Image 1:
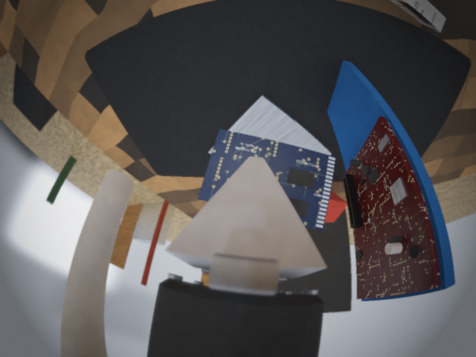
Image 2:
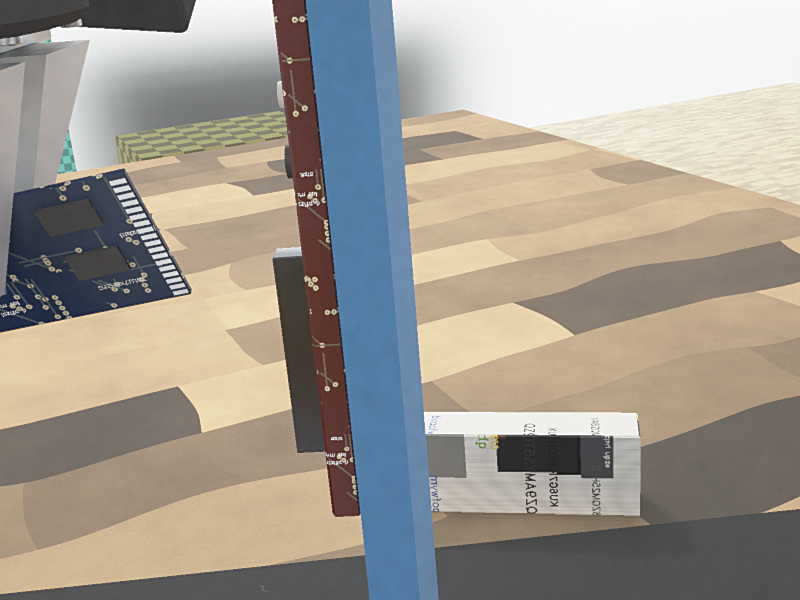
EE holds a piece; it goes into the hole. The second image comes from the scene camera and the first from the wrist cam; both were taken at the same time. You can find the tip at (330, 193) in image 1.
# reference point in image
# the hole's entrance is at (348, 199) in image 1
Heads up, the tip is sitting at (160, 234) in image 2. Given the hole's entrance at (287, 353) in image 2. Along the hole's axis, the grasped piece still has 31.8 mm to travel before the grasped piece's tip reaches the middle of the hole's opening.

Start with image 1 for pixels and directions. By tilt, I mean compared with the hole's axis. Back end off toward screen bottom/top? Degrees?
Toward screen top, 9°
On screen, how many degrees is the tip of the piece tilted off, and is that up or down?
9°, down
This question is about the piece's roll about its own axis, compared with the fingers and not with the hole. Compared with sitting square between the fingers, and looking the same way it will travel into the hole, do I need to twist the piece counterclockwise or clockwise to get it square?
counterclockwise
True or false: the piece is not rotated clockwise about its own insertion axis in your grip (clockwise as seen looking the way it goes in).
False
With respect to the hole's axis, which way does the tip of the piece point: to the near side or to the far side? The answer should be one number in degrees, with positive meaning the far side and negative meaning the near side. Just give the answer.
-3
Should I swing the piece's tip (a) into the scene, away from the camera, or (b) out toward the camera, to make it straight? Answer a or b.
a
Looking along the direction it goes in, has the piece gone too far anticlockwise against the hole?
No
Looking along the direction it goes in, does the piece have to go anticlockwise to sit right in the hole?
Yes
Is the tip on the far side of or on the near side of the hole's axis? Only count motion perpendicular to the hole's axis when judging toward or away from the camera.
near side
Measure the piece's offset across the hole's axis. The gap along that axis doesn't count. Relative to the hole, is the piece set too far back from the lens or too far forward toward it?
Too far forward toward the lens, 37 mm.
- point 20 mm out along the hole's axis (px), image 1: (324, 197)
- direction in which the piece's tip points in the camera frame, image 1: [0.96, 0.24, -0.14]
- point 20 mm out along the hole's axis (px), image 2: (188, 358)
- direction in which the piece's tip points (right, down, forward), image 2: [0.97, -0.19, -0.15]
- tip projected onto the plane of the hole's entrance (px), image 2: (300, 225)
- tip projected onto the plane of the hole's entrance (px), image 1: (379, 197)
